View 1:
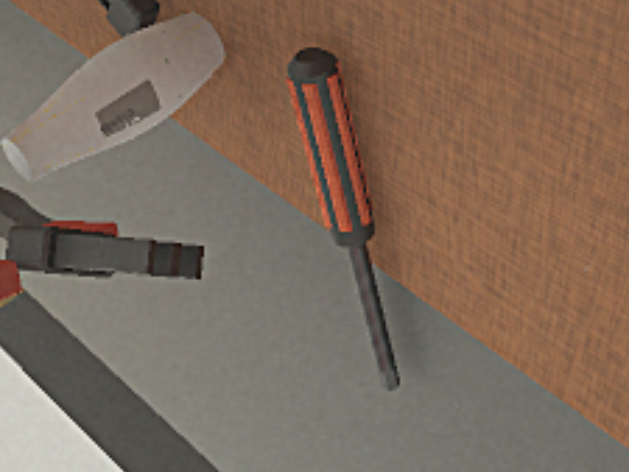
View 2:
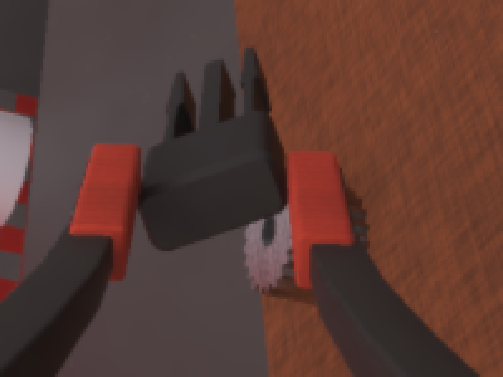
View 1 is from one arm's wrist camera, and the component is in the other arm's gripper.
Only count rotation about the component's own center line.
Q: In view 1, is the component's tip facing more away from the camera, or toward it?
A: Toward
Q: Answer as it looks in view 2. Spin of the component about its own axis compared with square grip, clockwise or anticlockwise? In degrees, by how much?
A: 22° anticlockwise
